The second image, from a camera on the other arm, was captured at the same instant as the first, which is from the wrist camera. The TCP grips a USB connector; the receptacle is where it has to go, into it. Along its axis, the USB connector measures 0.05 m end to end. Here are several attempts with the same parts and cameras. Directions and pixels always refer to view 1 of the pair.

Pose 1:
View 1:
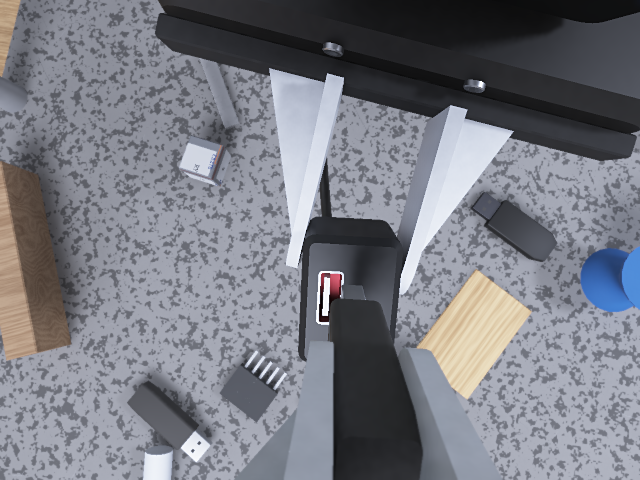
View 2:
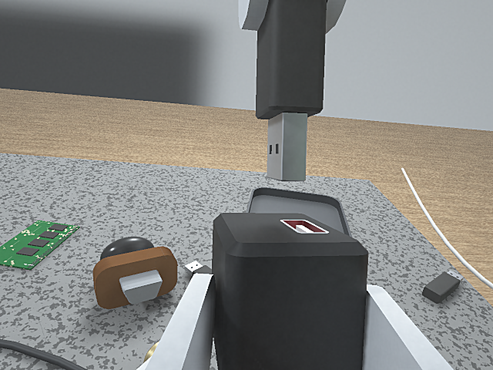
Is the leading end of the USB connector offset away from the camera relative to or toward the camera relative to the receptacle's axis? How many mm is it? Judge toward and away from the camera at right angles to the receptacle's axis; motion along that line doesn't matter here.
toward, 0.4 mm
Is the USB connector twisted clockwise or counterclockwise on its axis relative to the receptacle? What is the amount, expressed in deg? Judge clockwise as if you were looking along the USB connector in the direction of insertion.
clockwise, 1 degree
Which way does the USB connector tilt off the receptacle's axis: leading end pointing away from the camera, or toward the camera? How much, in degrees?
0 degrees
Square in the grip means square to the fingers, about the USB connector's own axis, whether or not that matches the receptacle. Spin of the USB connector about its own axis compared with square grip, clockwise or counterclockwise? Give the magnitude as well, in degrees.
0 degrees
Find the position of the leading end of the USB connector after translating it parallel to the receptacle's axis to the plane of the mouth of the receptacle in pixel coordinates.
[348, 295]

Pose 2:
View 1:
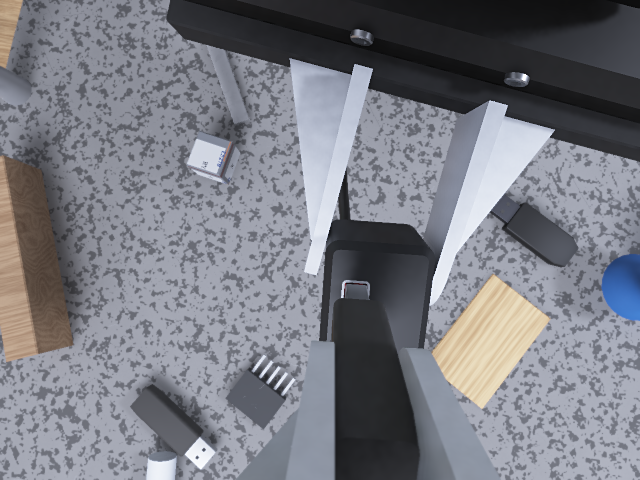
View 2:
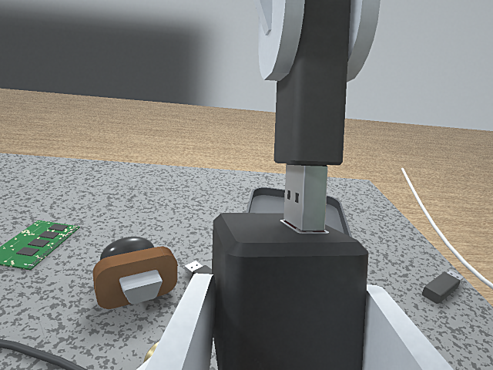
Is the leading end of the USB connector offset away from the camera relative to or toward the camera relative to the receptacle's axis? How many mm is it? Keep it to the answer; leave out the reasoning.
0.0 mm
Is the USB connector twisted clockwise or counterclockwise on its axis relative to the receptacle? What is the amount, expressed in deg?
0 degrees
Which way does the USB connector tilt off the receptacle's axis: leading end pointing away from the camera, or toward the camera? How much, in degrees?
0 degrees
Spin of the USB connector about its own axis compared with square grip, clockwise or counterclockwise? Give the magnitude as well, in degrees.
0 degrees
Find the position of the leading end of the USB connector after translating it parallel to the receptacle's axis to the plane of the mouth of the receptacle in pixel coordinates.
[354, 310]
